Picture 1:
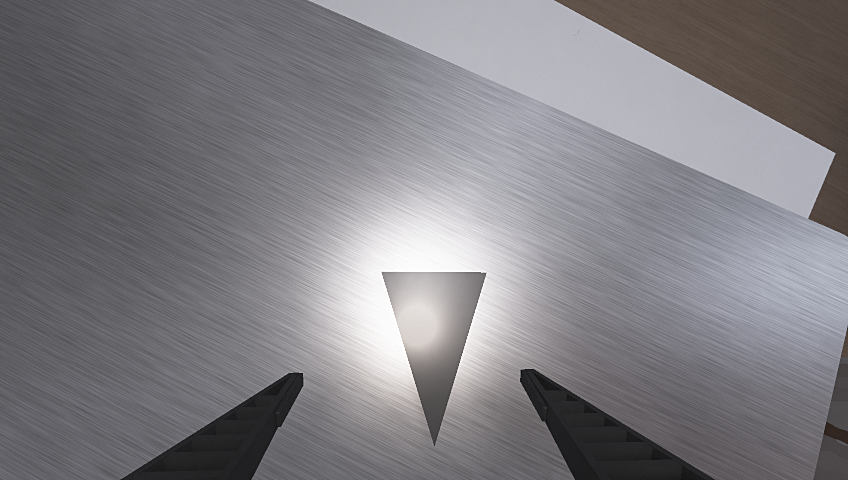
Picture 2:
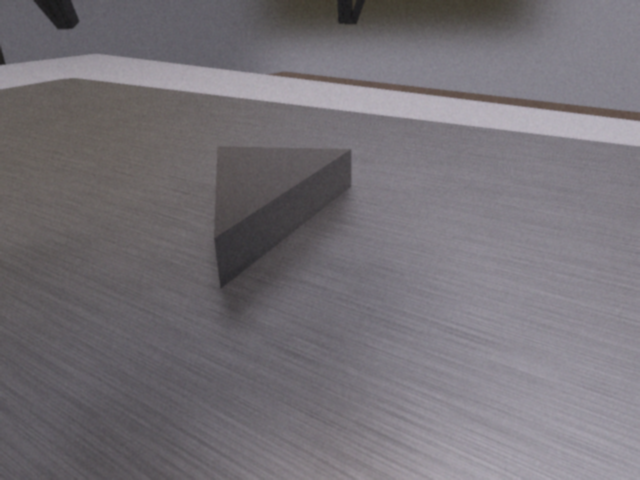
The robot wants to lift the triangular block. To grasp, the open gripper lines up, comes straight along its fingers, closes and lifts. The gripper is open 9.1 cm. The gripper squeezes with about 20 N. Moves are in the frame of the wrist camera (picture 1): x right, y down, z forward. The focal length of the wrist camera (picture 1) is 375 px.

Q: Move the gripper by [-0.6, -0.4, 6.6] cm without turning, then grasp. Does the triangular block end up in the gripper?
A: Yes.

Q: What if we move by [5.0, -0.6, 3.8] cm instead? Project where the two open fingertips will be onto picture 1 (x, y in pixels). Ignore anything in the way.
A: [424, 340] and [597, 338]

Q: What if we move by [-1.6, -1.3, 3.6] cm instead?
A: [294, 326] and [471, 324]

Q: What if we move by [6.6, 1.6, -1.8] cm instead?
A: [466, 441] and [708, 435]

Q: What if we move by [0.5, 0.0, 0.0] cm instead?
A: [315, 378] and [531, 375]
